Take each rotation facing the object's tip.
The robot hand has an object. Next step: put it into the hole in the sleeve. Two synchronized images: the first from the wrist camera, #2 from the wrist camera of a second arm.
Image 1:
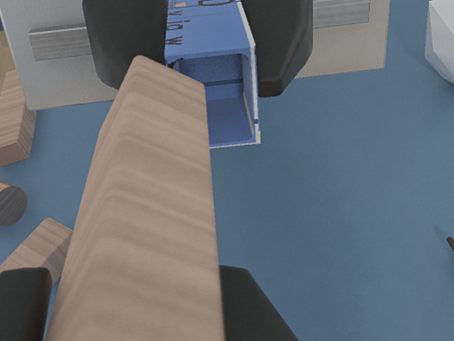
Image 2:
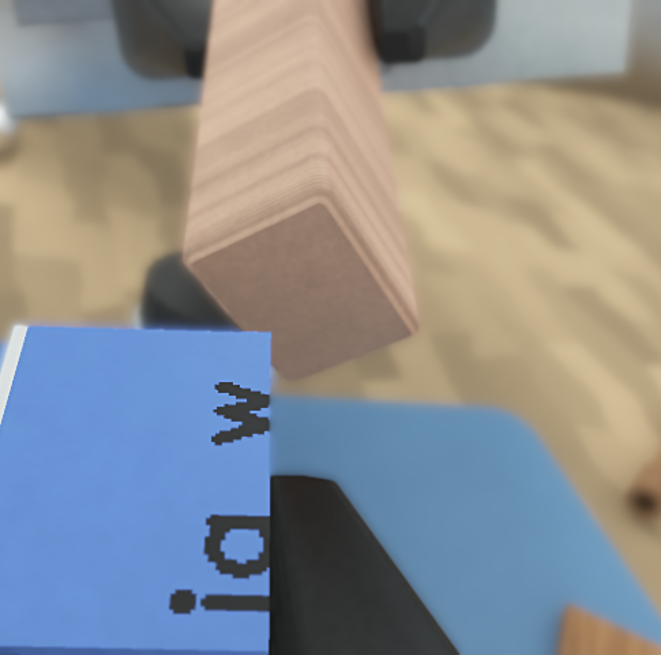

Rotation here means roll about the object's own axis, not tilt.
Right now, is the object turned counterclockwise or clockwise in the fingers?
Counterclockwise
